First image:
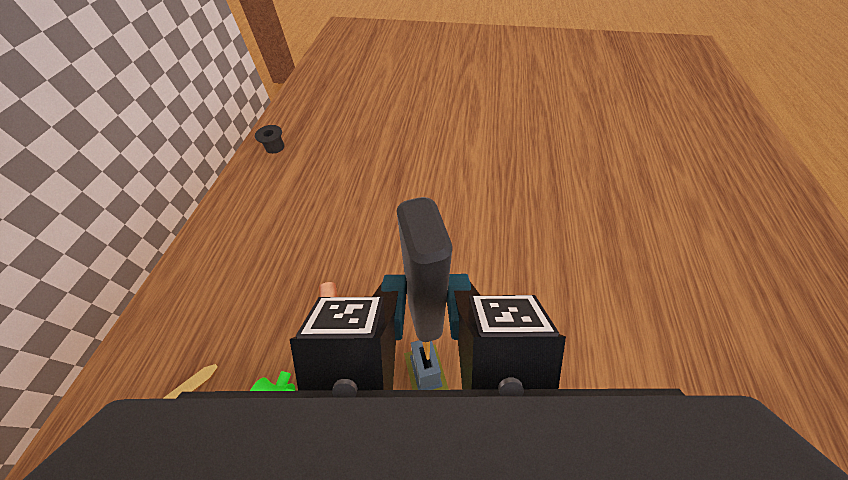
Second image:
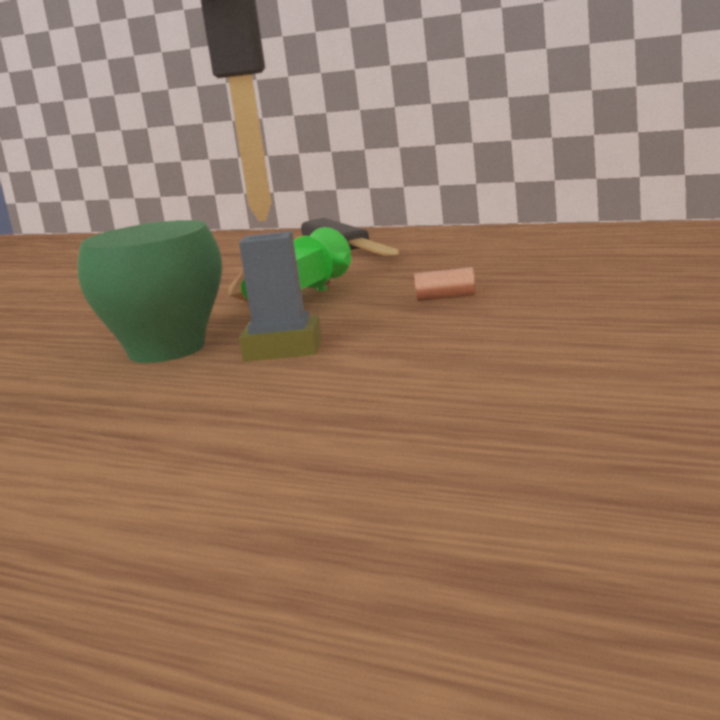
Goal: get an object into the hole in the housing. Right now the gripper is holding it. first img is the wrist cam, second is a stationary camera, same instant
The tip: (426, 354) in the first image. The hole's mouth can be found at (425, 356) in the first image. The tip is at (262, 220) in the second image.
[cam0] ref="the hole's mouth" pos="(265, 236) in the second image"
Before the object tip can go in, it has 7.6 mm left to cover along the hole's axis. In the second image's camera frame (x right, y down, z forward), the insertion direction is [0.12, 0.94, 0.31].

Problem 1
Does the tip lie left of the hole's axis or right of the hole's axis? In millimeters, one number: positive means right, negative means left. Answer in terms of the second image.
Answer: -0.4
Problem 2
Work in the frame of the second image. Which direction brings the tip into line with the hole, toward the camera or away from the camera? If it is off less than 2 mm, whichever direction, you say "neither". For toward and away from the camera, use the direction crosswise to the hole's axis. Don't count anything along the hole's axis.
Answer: neither
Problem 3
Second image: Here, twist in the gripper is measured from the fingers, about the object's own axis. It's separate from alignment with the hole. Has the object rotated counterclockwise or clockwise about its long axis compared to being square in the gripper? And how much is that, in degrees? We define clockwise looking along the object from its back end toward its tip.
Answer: 15° counterclockwise
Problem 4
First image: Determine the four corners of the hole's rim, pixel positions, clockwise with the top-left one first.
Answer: (418, 347), (426, 345), (432, 366), (424, 368)
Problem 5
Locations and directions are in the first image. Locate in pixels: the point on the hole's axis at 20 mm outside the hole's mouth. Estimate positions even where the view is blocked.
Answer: (425, 348)
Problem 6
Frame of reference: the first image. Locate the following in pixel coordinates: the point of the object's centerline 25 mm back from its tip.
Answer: (425, 342)
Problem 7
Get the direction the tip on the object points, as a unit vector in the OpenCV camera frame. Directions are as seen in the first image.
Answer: [0.02, 0.58, 0.82]
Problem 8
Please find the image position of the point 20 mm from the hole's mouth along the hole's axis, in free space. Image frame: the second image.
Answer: (259, 194)
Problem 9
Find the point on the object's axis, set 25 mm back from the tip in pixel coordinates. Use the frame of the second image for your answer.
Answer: (254, 167)
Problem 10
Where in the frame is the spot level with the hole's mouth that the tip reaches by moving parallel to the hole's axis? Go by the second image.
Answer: (265, 236)
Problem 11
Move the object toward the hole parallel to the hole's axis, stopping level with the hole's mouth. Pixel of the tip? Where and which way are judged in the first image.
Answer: (426, 357)
